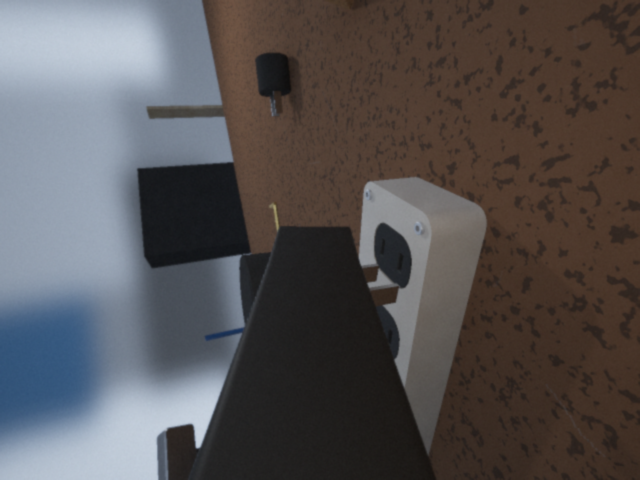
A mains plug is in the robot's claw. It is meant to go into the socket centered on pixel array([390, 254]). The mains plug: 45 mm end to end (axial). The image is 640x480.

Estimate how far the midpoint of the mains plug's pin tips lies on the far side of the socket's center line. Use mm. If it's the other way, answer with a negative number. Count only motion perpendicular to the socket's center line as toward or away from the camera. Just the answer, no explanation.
-13.9
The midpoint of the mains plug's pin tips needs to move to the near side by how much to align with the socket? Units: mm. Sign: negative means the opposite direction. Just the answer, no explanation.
-13.9
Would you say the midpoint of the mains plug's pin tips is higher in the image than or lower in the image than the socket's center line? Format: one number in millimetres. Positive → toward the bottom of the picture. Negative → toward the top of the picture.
9.1
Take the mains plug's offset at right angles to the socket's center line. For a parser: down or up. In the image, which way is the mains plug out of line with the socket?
down
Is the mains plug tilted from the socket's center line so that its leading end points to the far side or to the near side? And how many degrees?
far side, 1°
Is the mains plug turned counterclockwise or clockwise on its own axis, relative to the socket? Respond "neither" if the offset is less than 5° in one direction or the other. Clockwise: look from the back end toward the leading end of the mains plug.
neither
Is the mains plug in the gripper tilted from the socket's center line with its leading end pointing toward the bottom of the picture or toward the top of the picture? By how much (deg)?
down, 2°
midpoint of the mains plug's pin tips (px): (386, 282)
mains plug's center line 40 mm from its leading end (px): (265, 301)
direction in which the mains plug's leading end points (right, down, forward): [0.94, -0.10, 0.33]
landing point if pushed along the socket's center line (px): (416, 276)
